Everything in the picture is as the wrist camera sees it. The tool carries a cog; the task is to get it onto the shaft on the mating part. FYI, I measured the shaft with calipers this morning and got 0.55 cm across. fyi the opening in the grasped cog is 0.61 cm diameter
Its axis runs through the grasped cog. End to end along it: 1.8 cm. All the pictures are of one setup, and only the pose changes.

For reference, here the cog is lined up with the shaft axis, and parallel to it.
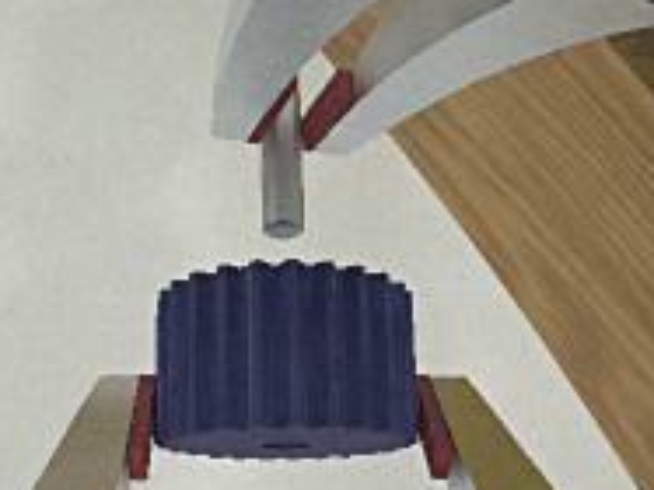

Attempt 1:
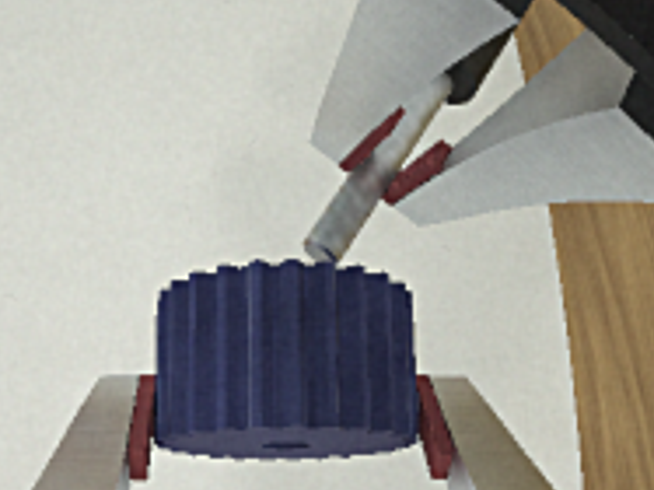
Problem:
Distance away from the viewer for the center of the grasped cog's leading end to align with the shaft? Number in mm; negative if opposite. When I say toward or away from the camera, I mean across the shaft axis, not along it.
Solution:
2.3
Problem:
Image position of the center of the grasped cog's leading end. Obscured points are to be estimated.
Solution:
[284, 302]
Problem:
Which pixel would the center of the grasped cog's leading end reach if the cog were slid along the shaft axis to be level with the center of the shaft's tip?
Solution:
[320, 249]
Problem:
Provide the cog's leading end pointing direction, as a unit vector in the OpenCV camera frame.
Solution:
[0.00, -0.98, 0.19]

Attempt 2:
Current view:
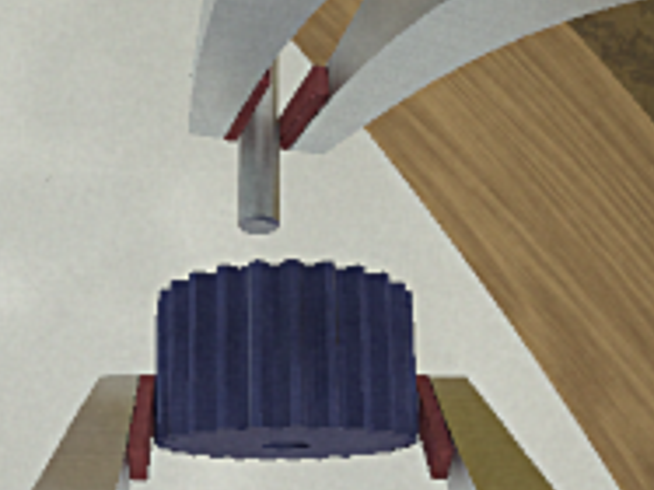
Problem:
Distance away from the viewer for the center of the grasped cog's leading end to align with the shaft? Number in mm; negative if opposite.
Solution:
-0.2
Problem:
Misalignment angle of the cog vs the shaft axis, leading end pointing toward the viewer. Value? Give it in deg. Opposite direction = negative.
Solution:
2
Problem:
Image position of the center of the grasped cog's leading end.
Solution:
[284, 302]
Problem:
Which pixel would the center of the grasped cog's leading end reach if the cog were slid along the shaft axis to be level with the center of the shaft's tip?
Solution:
[284, 228]
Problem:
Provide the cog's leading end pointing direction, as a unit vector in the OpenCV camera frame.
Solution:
[0.00, -0.98, 0.19]

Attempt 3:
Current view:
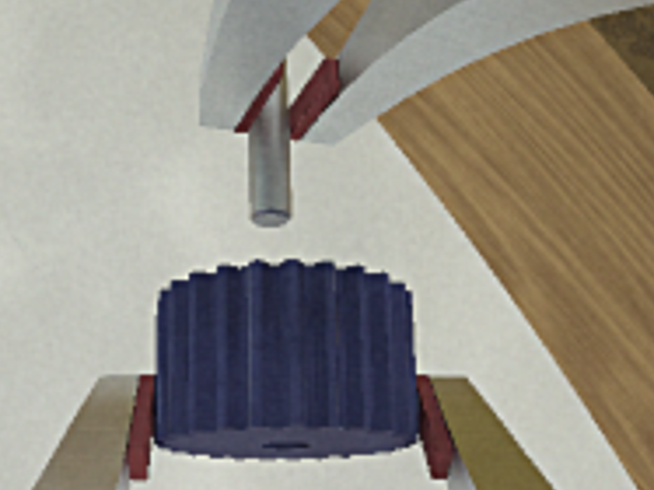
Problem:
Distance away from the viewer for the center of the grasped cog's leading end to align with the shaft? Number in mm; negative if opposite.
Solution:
-0.2
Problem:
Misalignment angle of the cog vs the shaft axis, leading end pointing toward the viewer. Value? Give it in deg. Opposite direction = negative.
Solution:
0
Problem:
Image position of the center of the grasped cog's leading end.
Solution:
[284, 302]
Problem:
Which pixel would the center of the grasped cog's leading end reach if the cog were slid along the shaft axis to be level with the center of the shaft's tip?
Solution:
[283, 221]
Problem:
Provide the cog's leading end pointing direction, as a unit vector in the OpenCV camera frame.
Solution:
[0.00, -0.98, 0.19]

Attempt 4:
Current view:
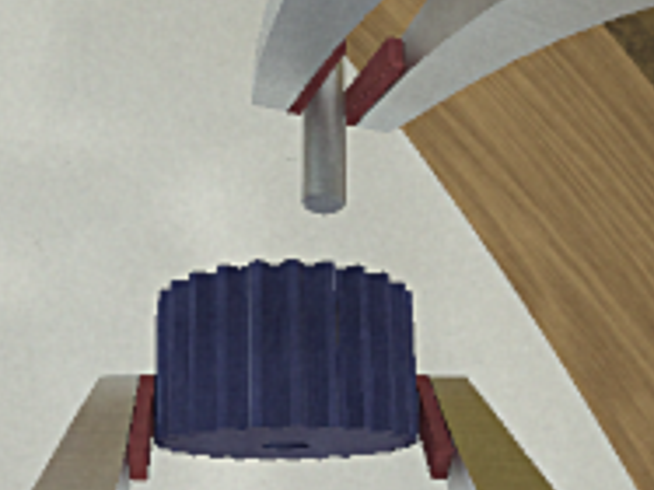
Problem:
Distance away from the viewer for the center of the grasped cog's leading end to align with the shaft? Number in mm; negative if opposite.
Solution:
-6.5
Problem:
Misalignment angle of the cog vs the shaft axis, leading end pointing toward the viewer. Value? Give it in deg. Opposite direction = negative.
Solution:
1
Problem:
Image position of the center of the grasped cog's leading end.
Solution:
[284, 302]
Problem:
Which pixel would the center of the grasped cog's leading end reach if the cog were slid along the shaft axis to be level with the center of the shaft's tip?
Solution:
[286, 227]
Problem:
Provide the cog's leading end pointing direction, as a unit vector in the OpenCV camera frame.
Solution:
[0.00, -0.98, 0.19]
